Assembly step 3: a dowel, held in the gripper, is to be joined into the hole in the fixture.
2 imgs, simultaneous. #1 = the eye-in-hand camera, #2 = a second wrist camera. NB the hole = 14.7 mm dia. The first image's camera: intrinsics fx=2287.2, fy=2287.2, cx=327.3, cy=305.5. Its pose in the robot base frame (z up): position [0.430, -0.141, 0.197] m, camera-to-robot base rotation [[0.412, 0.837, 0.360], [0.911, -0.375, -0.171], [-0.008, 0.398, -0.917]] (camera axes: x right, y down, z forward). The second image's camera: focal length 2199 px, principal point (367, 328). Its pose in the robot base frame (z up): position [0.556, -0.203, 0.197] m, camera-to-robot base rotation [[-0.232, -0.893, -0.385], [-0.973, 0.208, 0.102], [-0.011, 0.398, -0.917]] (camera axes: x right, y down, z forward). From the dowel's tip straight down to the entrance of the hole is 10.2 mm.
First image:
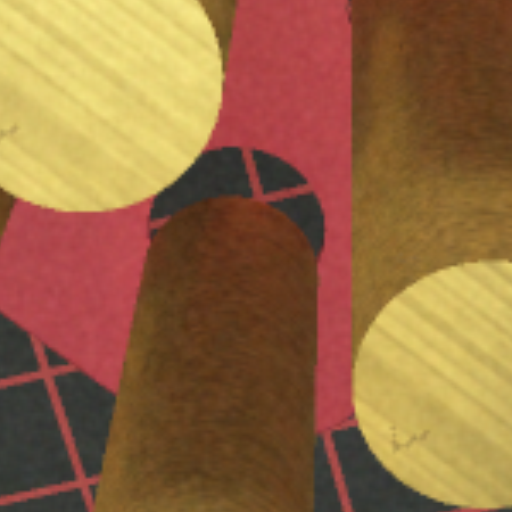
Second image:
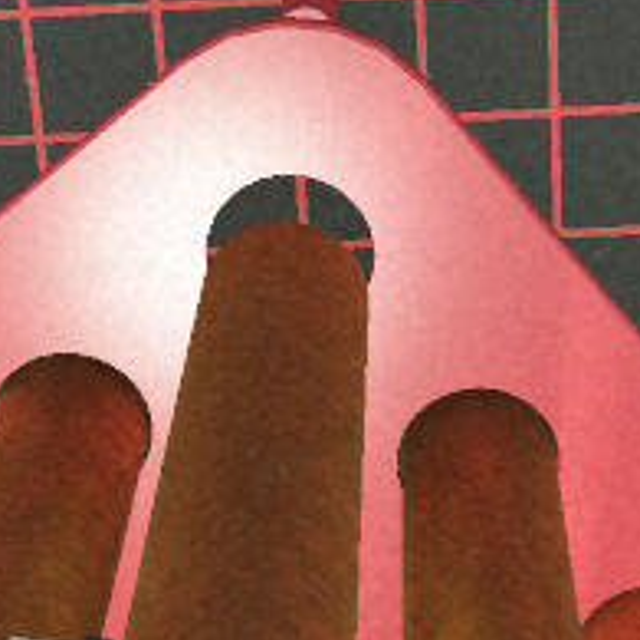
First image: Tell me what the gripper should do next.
It's lined up and straight, so guide it straight in.
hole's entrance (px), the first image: (236, 230)
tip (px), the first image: (230, 278)
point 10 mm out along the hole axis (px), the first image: (231, 276)
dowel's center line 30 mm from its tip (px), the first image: (211, 451)
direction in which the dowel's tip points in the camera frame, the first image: [0.00, -0.40, 0.92]
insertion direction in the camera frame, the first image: [0.01, -0.40, 0.92]
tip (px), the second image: (284, 300)
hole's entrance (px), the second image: (290, 255)
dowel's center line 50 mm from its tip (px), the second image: (244, 616)
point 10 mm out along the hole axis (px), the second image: (284, 300)
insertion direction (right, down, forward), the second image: [0.01, -0.40, 0.92]
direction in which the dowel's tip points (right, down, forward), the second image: [0.02, -0.40, 0.92]
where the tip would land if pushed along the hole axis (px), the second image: (290, 254)
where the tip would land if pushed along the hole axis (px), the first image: (236, 230)
